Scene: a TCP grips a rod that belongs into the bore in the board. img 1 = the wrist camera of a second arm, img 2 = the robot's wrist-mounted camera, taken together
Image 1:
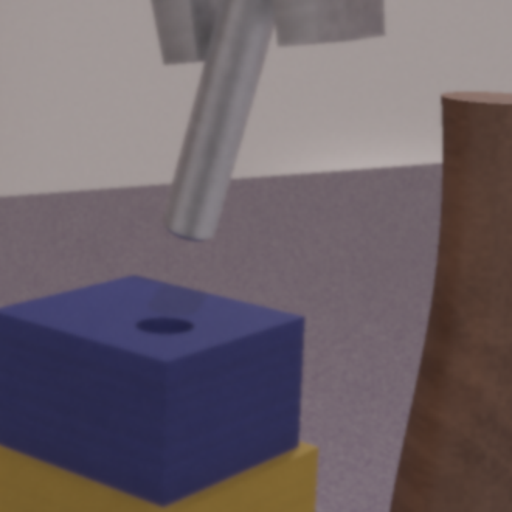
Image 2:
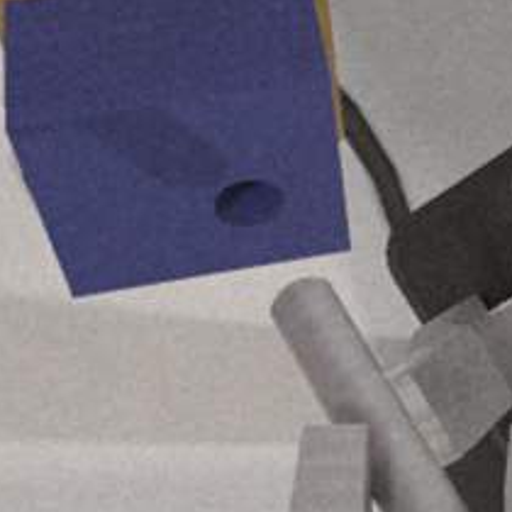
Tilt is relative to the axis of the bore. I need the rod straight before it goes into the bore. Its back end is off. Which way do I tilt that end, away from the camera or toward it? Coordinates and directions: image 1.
Away from the camera.

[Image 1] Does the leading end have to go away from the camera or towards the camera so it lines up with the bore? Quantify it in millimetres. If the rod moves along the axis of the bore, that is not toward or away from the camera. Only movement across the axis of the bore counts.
away, 2.3 mm

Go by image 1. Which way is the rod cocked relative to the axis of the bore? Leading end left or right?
left

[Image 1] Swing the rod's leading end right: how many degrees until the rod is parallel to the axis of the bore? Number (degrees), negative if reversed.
13
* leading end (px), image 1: (187, 231)
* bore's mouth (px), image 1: (164, 325)
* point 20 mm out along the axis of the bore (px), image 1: (168, 164)
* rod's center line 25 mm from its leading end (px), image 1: (242, 31)
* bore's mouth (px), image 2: (249, 204)
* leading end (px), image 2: (298, 296)
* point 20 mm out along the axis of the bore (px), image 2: (273, 367)
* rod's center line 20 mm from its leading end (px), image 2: (392, 457)
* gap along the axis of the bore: 12.4 mm
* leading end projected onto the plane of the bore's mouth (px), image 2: (282, 199)
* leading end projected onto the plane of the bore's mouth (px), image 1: (184, 331)

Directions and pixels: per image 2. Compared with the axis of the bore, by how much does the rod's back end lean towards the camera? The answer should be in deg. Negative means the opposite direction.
1
